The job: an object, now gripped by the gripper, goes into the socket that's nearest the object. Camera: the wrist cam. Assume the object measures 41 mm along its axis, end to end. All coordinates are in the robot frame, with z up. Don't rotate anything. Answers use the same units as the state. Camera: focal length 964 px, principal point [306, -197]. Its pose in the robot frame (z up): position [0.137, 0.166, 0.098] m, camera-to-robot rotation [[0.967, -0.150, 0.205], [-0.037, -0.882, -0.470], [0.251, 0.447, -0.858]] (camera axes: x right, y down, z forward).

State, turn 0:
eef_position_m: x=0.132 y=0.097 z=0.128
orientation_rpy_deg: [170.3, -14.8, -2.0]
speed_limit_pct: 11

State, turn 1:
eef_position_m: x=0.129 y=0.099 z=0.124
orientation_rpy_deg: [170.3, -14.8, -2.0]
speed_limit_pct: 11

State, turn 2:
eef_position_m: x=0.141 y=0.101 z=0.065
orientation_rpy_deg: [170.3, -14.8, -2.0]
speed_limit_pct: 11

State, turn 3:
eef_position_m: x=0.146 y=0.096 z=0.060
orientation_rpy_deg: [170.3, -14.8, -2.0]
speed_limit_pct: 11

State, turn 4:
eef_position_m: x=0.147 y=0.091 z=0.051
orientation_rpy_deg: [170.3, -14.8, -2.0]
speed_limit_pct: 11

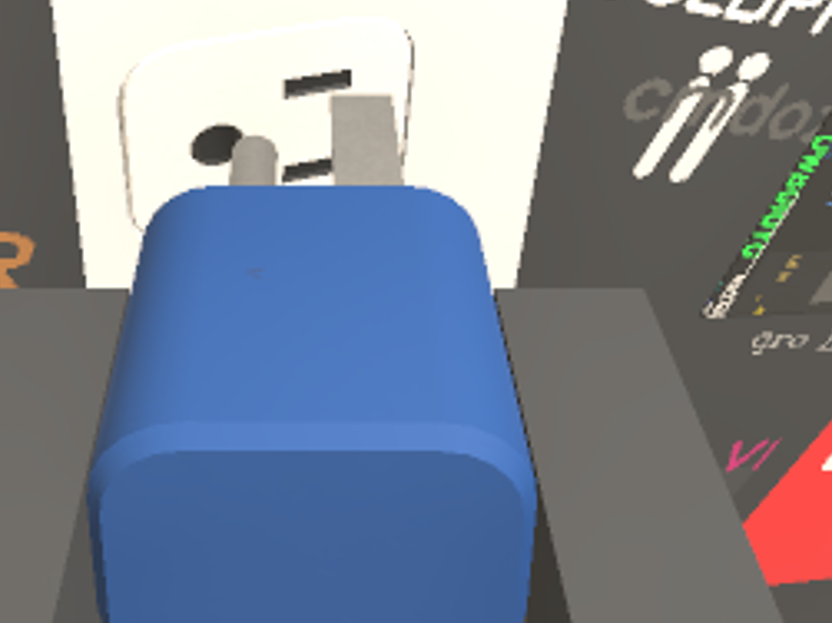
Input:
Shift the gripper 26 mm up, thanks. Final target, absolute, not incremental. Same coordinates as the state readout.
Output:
x=0.147 y=0.091 z=0.077
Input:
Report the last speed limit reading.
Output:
11%
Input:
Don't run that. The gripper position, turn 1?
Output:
x=0.129 y=0.099 z=0.124
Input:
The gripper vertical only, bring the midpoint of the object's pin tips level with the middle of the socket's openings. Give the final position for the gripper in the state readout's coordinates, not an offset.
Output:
x=0.147 y=0.091 z=0.046
